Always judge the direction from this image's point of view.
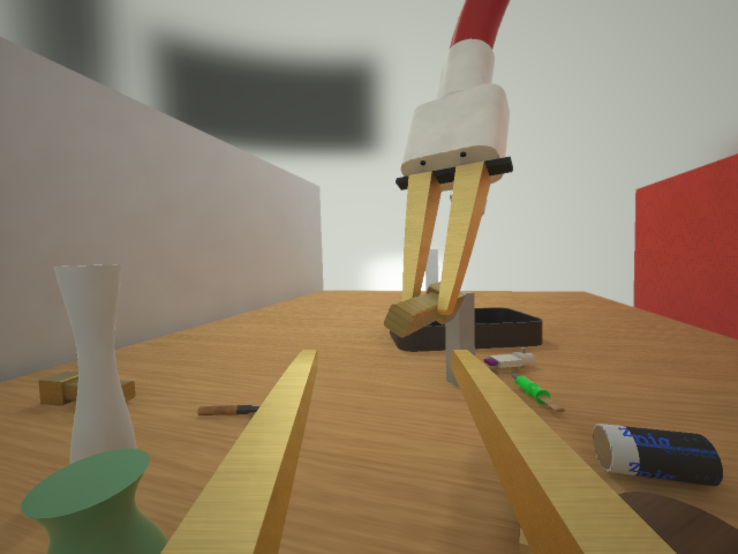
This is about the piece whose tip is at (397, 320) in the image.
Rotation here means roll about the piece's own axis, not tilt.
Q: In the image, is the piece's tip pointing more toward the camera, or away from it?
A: toward

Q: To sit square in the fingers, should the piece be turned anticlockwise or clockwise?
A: anticlockwise
